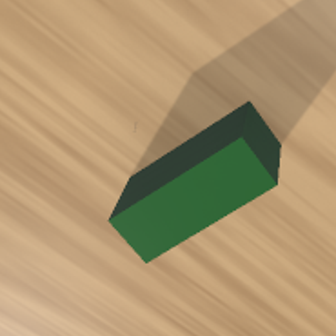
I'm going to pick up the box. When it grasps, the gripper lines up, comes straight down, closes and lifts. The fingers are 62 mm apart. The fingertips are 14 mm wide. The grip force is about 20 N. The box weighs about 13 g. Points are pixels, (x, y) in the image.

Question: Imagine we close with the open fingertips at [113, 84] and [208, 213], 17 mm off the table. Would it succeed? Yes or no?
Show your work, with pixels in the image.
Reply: Way in: clear.
The fingers overlap it by 22 mm from their tips.
Width at the pads: 22 mm
Once gripped, the pads press on it head-on.
Weight: about 13 g
Center of mass: [198, 181], 5 mm horizontally from the middle of where it's gripped
The pads can hold that.
Answer: Yes
